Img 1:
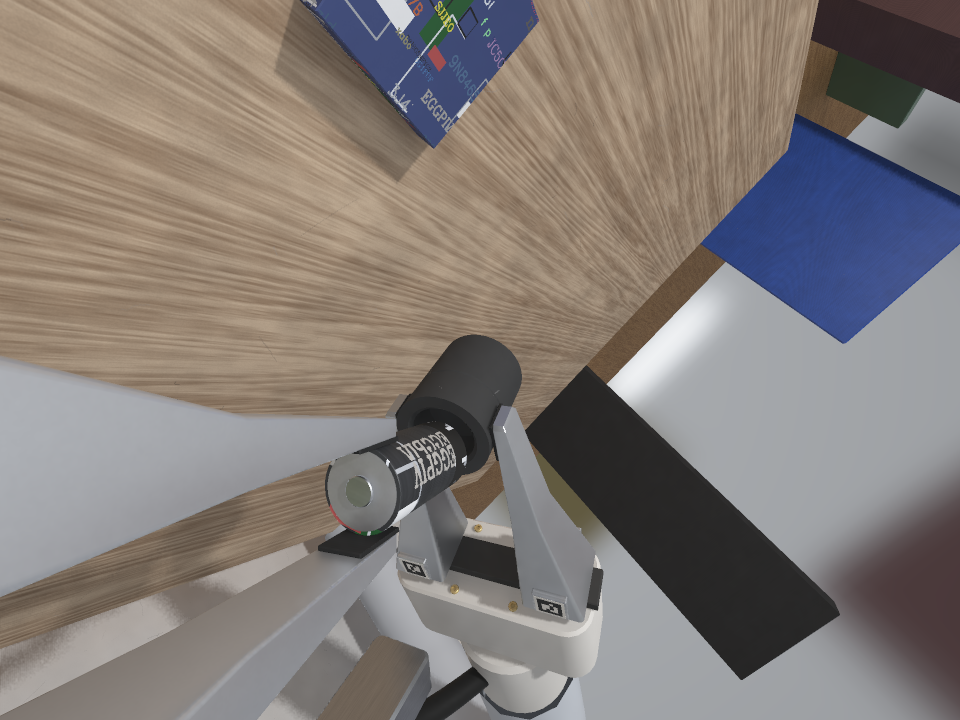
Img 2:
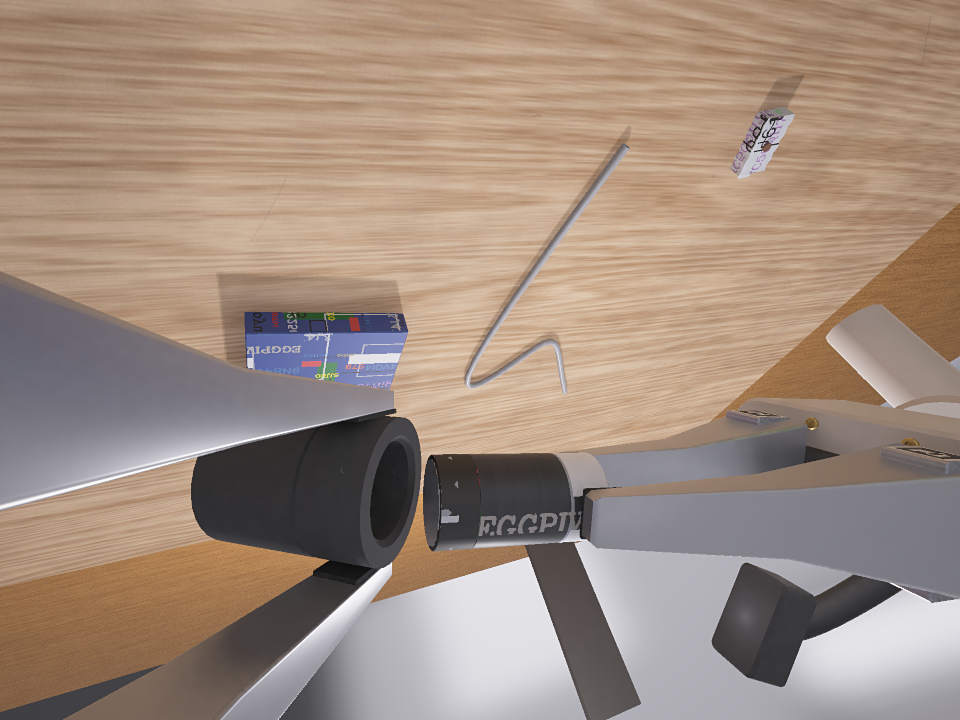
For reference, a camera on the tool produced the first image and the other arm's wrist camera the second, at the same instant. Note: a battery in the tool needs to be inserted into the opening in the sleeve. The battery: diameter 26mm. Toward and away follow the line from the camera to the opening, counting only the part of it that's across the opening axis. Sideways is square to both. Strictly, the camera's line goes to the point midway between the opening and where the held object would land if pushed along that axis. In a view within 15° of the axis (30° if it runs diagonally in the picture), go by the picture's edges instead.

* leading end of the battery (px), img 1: (436, 454)
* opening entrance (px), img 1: (441, 437)
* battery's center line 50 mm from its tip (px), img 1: (360, 490)
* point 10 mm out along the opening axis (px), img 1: (431, 454)
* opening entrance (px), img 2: (395, 489)
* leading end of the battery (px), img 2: (430, 501)
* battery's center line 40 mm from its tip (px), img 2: (558, 496)
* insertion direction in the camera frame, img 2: [-0.97, -0.04, 0.25]
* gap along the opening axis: 10.4 mm
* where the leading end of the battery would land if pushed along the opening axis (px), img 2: (396, 497)
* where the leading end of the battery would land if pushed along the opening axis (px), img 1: (446, 436)
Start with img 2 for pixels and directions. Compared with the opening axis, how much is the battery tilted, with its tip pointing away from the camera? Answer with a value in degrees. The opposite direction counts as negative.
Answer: -29
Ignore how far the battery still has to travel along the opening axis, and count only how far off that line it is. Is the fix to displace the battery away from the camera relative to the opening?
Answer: No
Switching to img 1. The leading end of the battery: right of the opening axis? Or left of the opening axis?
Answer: right
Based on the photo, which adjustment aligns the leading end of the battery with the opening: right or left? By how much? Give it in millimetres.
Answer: left, 1.5 mm
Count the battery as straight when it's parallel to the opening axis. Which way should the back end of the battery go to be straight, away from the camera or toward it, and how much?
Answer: Away from the camera, 27 degrees.
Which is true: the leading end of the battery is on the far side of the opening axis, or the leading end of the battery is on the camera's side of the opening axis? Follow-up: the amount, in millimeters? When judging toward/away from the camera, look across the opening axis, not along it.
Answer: camera's side, 1.9 mm
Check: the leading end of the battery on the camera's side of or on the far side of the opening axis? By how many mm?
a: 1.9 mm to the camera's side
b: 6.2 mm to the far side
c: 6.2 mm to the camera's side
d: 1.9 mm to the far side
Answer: a
